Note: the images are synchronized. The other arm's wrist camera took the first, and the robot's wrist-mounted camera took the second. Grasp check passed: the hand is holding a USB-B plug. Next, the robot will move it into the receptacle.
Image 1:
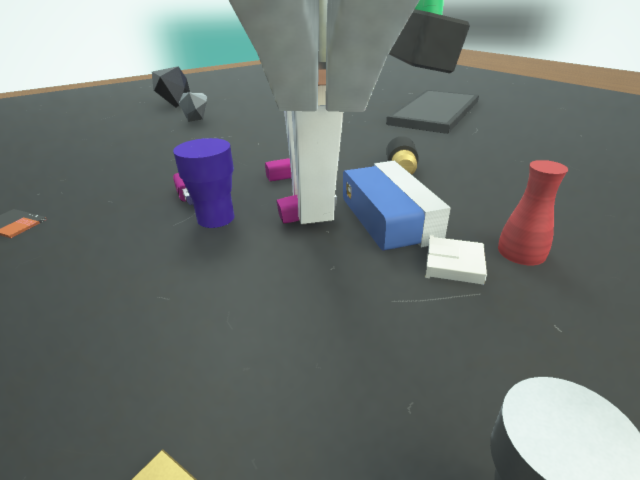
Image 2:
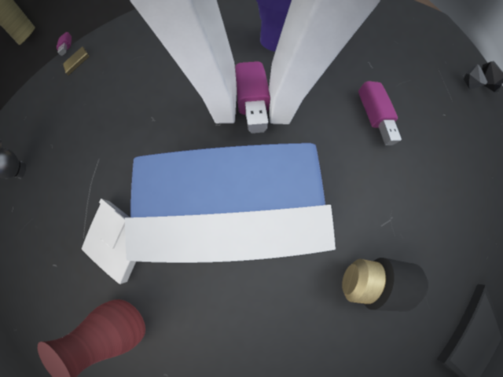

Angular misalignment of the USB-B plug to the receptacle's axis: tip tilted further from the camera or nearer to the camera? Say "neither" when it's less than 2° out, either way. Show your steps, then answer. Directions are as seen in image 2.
Tip at (257, 128)
30 mm back along its center line: (250, 78)
If it were straight, that would be at (252, 75)
The difference has a component of 2.6 px further from the camera
At about 1.36 px/mm, that's 2.6 / 1.36 = 1.9 mm
Its tail end leans asin(1.9 / 30) = 4° that way, so its tip points nearer to the camera
=> nearer
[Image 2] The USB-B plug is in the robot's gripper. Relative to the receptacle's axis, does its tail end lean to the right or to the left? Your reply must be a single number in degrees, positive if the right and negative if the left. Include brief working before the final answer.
Tip at (257, 128)
30 mm back along its center line: (250, 78)
If it were straight, that would be at (252, 75)
The difference has a component of 2.4 px to the left
At about 2.07 px/mm, that's 2.4 / 2.07 = 1.2 mm
Its tail end leans asin(1.2 / 30) = 2° that way, so its tip points to the right
=> -2
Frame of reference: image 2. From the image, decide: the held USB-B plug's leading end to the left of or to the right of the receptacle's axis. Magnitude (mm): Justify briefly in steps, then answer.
Tip at (257, 128), receptacle at (281, 155)
Gap along the axis ≈ 12.3 mm
Pushed straight in, it lands at (260, 155)
Its miss has a component of 21.1 px to the left
Scale that way ≈ 2.55 px/mm
Offset = 21.1 / 2.55 = 8.3 mm
=> left, 8.3 mm
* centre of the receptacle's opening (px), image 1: (348, 190)
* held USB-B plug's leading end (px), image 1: (335, 198)
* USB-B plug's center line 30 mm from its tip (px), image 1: (289, 209)
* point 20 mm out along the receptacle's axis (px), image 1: (319, 195)
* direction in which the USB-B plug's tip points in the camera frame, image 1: [0.95, -0.25, 0.21]
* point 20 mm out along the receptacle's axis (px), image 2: (275, 112)
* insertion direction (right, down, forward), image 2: [0.08, 0.97, -0.22]
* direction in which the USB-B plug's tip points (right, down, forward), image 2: [0.11, 0.95, -0.28]
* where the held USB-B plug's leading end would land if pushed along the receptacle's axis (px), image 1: (353, 195)
